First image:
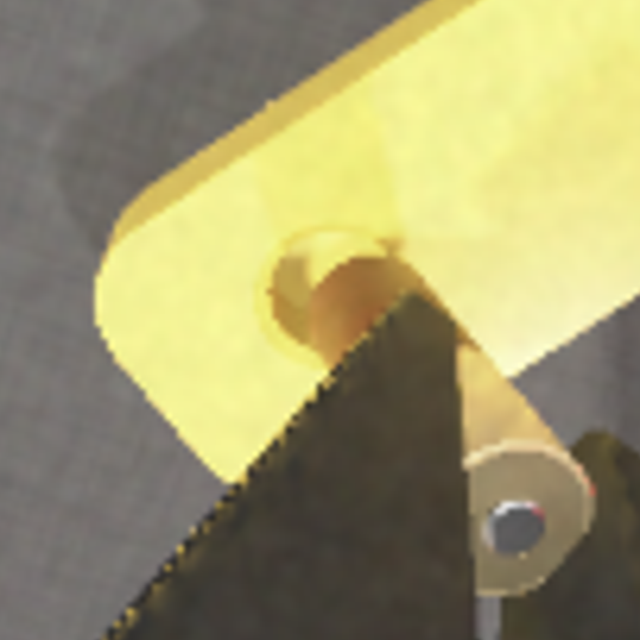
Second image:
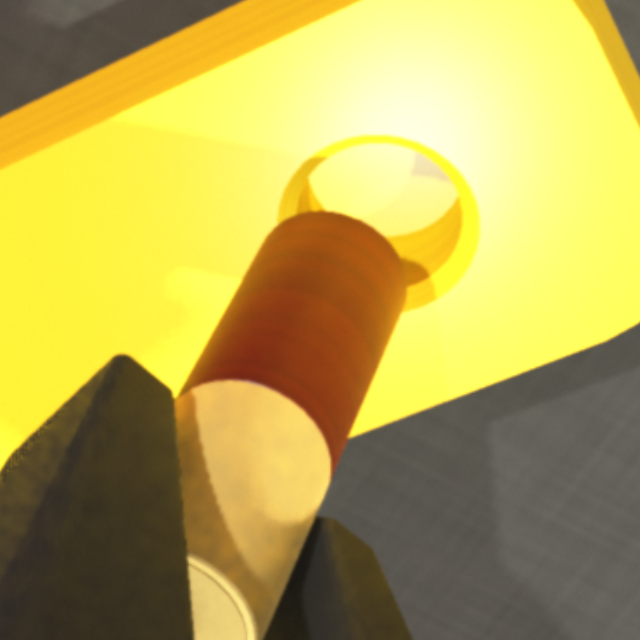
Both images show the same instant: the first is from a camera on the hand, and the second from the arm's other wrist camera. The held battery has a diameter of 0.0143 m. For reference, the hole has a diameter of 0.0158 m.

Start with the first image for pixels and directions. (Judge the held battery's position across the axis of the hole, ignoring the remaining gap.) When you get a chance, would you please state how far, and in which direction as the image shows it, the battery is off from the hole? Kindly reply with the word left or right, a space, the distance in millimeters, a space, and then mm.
right 3.7 mm
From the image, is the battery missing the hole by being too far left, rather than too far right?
No
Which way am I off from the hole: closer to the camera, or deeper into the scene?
Closer to the camera.
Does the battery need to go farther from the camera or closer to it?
Farther from the camera, by 1.2 mm.
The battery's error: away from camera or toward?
Toward the camera.
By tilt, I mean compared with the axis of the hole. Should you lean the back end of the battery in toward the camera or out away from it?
away
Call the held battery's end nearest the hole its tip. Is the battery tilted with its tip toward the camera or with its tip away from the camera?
It's tilted 1.9° with its tip away from the camera.
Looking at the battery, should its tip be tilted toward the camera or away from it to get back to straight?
toward
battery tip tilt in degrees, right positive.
-9.7
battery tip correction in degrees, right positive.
9.7
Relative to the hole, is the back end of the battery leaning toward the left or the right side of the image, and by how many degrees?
Toward the right side, 9.7 degrees
